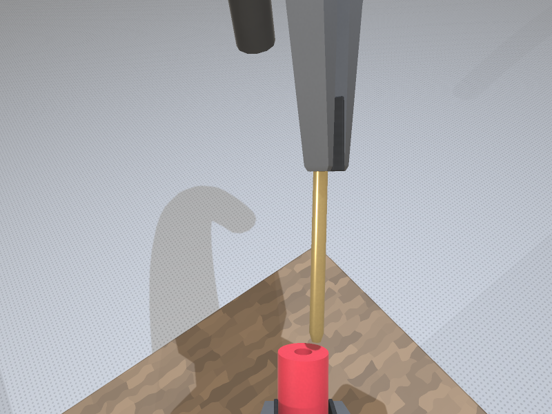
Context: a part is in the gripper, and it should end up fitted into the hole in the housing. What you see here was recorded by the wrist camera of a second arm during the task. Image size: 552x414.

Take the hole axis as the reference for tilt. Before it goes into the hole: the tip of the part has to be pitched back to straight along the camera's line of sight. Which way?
Away from the lens
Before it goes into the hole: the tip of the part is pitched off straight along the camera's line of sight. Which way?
Toward the lens
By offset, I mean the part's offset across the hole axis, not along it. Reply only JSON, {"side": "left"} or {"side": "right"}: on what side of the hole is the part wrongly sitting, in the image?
{"side": "right"}
